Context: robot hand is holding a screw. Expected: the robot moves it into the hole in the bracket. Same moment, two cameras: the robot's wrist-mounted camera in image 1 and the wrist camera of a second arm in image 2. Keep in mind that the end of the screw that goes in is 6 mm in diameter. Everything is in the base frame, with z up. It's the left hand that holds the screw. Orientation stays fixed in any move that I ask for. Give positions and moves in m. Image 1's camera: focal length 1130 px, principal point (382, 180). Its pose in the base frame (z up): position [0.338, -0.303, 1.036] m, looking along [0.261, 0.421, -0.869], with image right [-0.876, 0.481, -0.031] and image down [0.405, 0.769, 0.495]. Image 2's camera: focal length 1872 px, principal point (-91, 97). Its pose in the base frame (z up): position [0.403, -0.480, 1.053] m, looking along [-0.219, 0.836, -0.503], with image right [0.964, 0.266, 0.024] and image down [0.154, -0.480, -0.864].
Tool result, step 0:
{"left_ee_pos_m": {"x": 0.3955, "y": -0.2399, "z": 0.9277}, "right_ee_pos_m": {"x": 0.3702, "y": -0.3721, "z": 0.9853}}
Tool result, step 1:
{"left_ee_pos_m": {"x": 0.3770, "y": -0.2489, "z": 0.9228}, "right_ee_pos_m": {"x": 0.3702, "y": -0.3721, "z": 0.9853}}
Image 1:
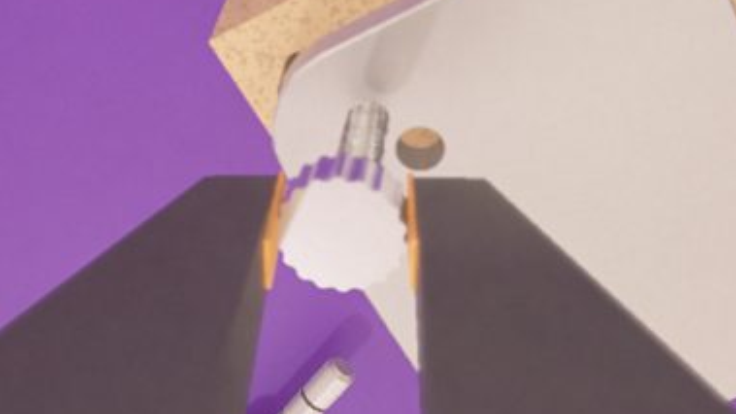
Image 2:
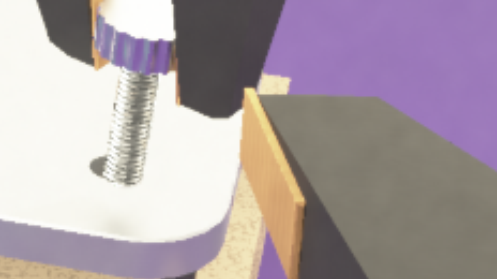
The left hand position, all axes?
{"x": 0.3770, "y": -0.2489, "z": 0.9228}

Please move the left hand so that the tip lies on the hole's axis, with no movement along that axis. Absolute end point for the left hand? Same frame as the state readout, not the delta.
{"x": 0.3742, "y": -0.2402, "z": 0.9228}
